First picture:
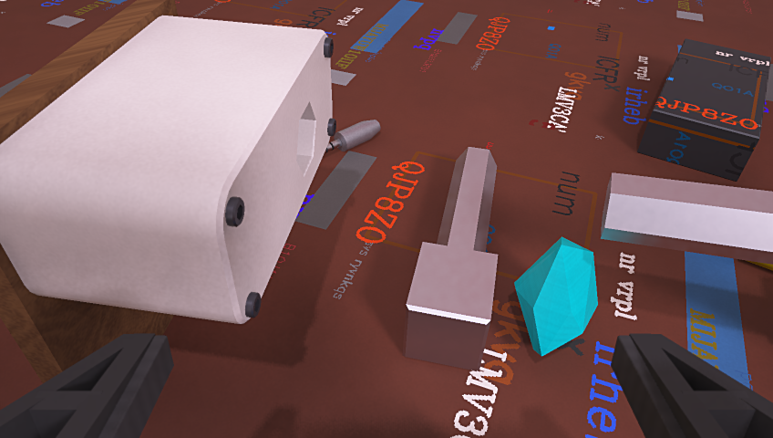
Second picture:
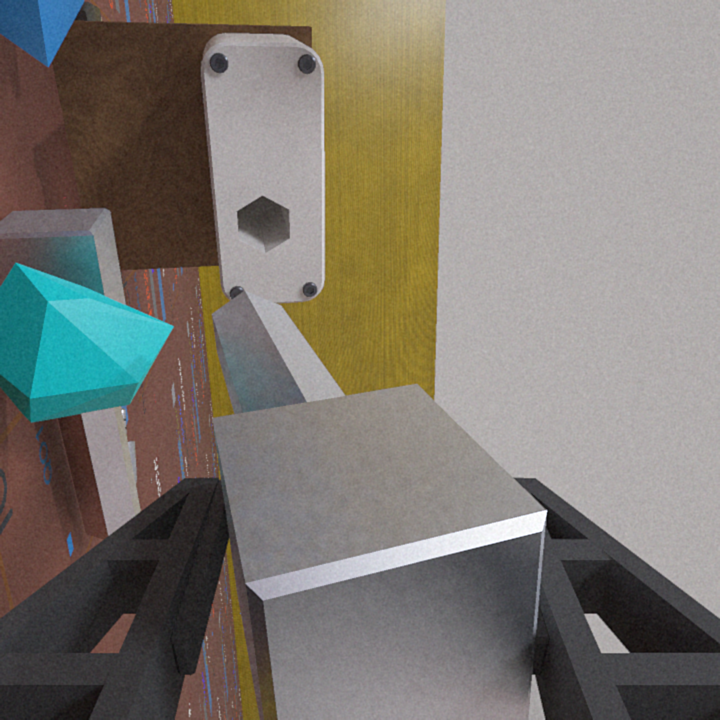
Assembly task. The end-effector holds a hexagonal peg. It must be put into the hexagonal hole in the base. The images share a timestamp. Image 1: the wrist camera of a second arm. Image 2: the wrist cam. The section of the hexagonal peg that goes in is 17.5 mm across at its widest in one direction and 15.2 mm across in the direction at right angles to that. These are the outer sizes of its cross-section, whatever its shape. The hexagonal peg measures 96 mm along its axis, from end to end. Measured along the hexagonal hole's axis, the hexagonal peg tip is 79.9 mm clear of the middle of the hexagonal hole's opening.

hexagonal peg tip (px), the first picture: [606, 206]
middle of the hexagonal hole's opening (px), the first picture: [306, 139]
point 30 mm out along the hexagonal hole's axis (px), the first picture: [418, 151]
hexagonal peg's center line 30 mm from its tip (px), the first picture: [735, 223]
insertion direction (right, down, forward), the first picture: [-0.99, -0.12, 0.09]
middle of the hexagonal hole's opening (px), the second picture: [264, 224]
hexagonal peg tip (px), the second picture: [249, 328]
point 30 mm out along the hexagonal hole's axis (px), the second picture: [270, 257]
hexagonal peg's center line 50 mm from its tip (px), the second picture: [295, 427]
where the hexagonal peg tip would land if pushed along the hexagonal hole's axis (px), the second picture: [237, 218]
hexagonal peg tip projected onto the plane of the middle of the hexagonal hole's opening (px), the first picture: [306, 171]
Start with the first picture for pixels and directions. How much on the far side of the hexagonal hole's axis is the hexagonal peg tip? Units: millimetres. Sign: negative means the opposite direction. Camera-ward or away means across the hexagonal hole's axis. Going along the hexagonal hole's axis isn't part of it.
3
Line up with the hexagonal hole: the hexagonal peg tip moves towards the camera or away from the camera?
towards
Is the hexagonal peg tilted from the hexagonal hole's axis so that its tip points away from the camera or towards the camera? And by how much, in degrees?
away, 11°
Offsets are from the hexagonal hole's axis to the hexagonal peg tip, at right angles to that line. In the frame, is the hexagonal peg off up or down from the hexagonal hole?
down
